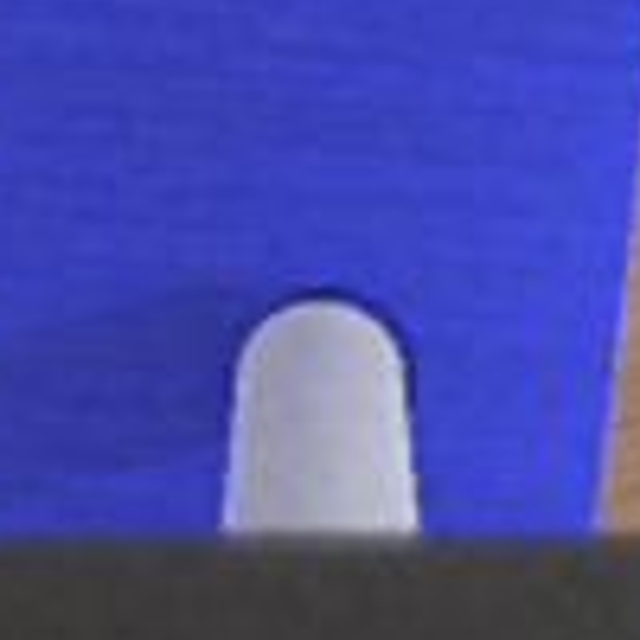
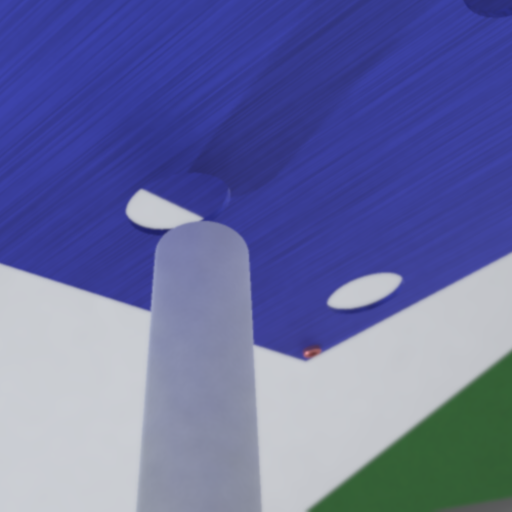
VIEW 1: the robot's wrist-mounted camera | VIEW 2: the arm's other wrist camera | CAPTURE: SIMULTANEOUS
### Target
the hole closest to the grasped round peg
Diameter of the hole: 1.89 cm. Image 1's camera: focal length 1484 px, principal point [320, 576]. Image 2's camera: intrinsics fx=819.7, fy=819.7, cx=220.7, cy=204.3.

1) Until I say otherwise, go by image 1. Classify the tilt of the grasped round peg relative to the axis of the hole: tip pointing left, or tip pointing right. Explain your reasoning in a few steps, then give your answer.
Tip at [319, 371]
20 mm back along its center line: [319, 470]
If it were straight, that would be at [331, 392]
The difference has a component of 10.4 px left
At about 11.47 px/mm, that's 10.4 / 11.47 = 0.9 mm
Its rear end leans asin(0.9 / 20) = 3° that way, so its tip points right
=> Right
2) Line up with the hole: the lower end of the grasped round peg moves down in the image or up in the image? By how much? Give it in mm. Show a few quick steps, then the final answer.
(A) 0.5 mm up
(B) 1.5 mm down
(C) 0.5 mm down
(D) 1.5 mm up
Tip at [319, 371], hole at [328, 376]
Gap along the axis ≈ 9.8 mm
Pushed straight in, it lands at [315, 362]
Its miss has a component of 14.4 px up in the image
Scale that way ≈ 9.5 px/mm
Offset = 14.4 / 9.5 = 1.5 mm
=> B
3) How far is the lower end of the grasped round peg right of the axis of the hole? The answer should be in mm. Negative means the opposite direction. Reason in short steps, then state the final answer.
Tip at [319, 371], hole at [328, 376]
Gap along the axis ≈ 9.8 mm
Pushed straight in, it lands at [315, 362]
Its miss has a component of 13.1 px left
Scale that way ≈ 9.44 px/mm
Offset = 13.1 / 9.44 = 1.4 mm
=> -1.4
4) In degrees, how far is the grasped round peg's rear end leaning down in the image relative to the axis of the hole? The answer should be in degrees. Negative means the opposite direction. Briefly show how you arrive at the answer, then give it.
Tip at [319, 371]
20 mm back along its center line: [319, 470]
If it were straight, that would be at [331, 392]
The difference has a component of 80.1 px down in the image
At about 11.44 px/mm, that's 80.1 / 11.44 = 7.0 mm
Its rear end leans asin(7.0 / 20) = 20° that way, so its tip points up in the image
=> 20
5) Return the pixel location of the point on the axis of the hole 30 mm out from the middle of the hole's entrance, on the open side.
[347, 410]
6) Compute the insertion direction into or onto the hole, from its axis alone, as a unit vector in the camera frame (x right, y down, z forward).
[-0.05, -0.23, 0.97]
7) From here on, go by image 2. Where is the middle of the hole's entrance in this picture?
[178, 205]
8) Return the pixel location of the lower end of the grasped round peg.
[202, 249]
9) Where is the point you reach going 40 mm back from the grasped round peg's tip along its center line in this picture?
[199, 451]
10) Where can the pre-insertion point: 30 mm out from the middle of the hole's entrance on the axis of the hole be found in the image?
[217, 358]
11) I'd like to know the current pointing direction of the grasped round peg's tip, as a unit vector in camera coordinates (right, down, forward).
[-0.01, -0.64, 0.77]
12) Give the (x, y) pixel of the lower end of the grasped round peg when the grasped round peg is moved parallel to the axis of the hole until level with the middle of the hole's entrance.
[190, 203]
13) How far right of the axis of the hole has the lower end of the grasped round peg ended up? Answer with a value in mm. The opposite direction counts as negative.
2.0
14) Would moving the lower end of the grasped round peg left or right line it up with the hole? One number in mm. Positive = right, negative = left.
-2.0
